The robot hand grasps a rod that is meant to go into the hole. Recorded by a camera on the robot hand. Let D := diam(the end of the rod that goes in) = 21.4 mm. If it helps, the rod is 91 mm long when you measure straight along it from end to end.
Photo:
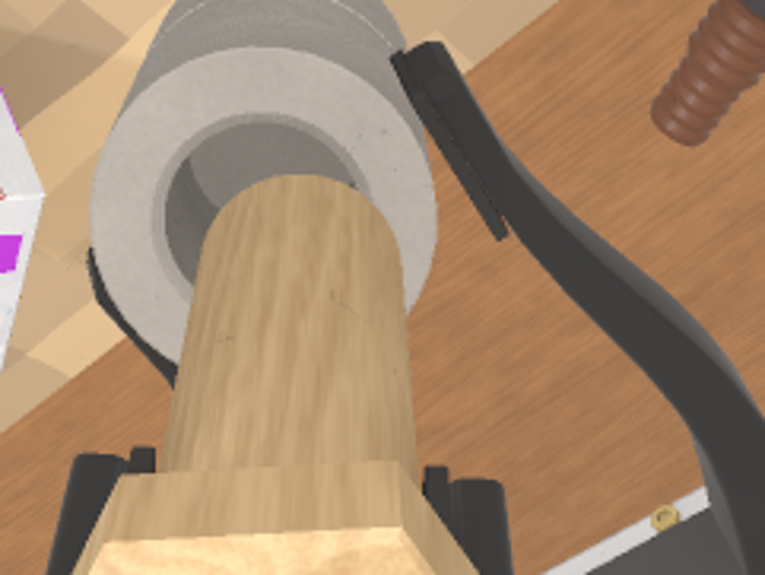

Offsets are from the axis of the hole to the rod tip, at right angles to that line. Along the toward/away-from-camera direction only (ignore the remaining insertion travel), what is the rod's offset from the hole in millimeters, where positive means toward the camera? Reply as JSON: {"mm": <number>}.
{"mm": -1}
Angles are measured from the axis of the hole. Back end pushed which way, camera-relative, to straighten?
Toward the camera.
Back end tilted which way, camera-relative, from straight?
Away from the camera.
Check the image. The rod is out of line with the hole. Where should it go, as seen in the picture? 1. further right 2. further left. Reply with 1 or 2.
2
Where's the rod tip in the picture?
(300, 273)
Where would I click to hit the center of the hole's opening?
(263, 225)
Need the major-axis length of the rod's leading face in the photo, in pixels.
203 px
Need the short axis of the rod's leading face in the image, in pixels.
192 px
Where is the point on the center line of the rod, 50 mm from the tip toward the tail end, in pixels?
(288, 478)
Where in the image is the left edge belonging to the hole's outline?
(163, 214)
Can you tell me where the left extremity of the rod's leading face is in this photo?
(199, 262)
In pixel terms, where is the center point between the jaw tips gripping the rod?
(287, 506)
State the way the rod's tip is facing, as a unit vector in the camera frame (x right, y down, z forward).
[0.00, -0.48, 0.88]
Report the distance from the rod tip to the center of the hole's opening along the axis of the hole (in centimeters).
1.2 cm
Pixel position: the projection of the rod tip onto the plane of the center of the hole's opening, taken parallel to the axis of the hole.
(302, 242)
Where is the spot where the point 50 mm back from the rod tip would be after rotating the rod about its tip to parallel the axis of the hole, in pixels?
(290, 450)
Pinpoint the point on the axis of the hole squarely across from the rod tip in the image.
(259, 255)
